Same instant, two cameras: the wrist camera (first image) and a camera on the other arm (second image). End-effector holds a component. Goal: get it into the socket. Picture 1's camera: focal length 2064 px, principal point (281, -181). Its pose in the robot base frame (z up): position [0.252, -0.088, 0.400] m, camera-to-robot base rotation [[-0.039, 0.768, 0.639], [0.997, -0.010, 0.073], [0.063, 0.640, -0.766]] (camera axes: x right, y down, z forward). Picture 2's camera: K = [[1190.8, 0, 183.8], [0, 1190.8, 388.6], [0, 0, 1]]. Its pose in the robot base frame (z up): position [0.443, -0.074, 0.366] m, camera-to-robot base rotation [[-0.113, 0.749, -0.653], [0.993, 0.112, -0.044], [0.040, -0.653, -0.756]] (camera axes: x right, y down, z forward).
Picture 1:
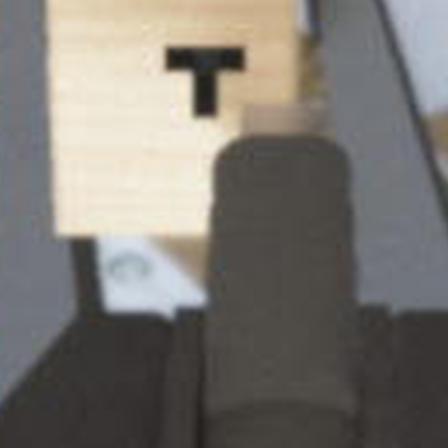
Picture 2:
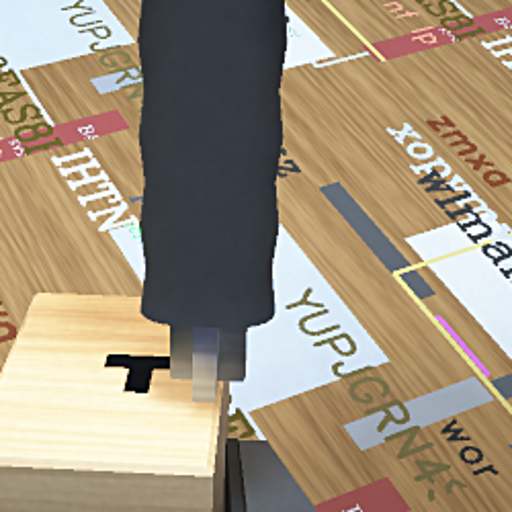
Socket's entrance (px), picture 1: (204, 82)
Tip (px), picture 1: (281, 138)
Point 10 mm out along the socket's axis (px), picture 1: (200, 146)
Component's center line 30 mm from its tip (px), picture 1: (281, 346)
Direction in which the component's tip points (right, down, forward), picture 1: [0.00, -0.31, 0.95]
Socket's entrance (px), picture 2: (140, 373)
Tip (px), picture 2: (206, 385)
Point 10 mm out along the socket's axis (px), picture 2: (138, 269)
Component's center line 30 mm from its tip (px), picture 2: (213, 16)
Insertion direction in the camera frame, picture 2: [0.00, 0.86, 0.51]
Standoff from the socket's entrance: 1.5 mm
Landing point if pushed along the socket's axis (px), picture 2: (206, 400)
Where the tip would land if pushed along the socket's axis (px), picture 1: (281, 128)
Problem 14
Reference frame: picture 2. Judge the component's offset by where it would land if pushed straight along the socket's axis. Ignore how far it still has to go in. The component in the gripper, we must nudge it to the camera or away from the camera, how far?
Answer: Away from the camera, 4.7 mm.
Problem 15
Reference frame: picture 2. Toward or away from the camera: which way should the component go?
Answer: Away from the camera
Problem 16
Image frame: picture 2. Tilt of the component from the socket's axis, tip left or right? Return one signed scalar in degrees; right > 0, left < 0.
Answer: 0
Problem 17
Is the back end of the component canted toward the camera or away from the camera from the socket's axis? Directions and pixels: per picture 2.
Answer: Away
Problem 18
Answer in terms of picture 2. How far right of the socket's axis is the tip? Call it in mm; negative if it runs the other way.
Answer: 5.7
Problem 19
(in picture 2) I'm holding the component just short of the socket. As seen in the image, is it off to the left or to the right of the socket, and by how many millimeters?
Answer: To the right, 5.7 mm
